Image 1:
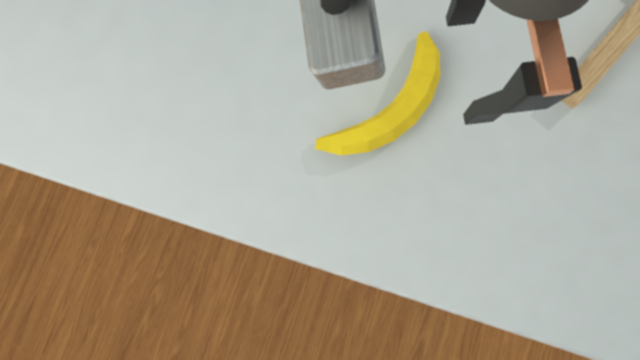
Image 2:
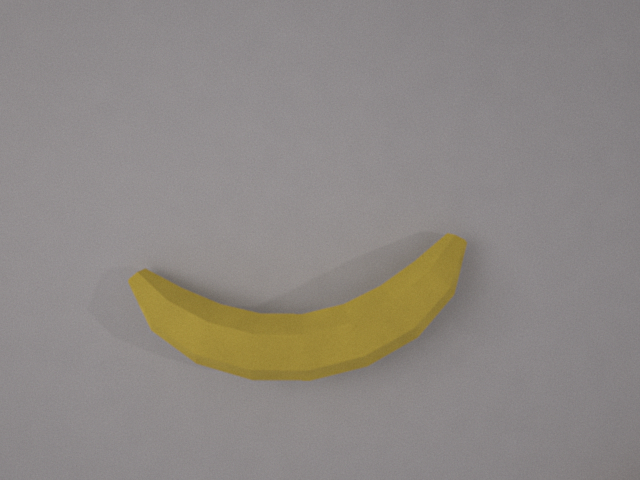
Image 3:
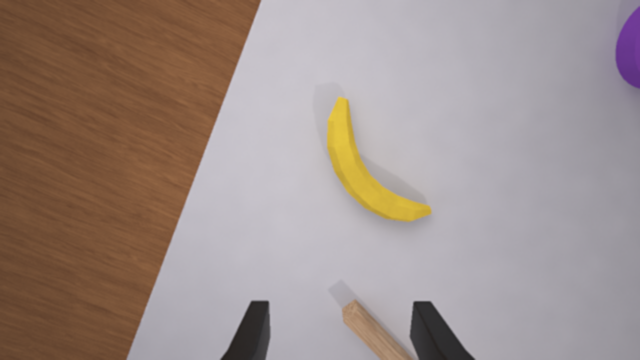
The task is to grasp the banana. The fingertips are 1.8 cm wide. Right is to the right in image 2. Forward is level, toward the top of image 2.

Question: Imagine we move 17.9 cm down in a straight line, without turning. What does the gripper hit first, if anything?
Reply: The banana
